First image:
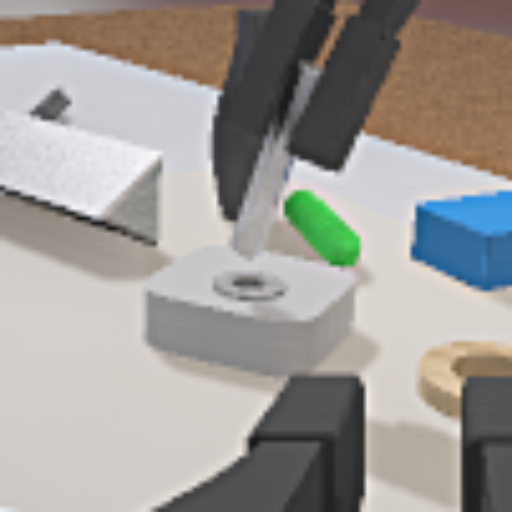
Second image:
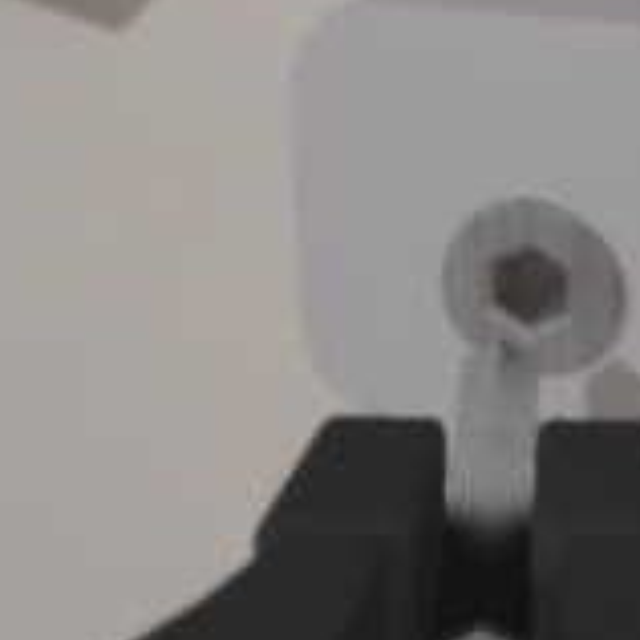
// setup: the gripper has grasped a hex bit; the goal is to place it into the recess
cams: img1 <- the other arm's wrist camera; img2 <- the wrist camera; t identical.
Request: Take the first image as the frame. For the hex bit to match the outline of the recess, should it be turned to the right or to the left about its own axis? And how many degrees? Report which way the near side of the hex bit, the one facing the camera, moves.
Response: 0°
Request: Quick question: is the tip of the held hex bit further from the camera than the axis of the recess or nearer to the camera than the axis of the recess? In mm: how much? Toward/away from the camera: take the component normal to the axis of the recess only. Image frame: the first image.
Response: Nearer, 4.2 mm
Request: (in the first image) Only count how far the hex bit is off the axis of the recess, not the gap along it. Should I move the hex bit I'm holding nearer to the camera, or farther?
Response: I should move it farther.
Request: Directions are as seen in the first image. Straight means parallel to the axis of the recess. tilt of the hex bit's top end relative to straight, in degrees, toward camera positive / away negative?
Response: +5°
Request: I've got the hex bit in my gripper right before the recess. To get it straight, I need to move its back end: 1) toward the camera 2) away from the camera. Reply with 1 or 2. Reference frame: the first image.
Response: 2
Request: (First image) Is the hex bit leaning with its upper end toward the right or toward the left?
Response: Its upper end is leaning toward the right.
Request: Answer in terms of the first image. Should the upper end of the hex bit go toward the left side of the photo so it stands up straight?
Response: Yes
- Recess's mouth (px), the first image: [249, 282]
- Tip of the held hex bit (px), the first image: [244, 251]
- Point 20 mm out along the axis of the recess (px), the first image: [254, 206]
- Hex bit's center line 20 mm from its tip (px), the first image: [270, 179]
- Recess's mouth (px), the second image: [527, 292]
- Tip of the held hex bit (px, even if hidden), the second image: [501, 376]
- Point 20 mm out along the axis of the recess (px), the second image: [464, 380]
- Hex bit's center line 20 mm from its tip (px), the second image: [494, 476]
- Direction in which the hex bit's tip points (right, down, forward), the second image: [0.01, -0.38, 0.93]
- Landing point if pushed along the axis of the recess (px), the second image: [529, 334]
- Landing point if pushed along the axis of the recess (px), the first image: [242, 287]
